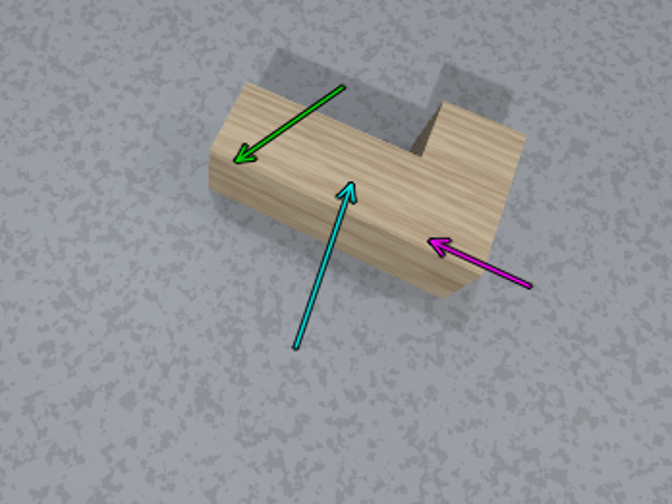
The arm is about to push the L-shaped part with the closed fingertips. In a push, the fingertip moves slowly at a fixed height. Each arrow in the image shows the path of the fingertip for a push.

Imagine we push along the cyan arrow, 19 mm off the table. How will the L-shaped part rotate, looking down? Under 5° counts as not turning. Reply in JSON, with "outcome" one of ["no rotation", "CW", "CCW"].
{"outcome": "CW"}
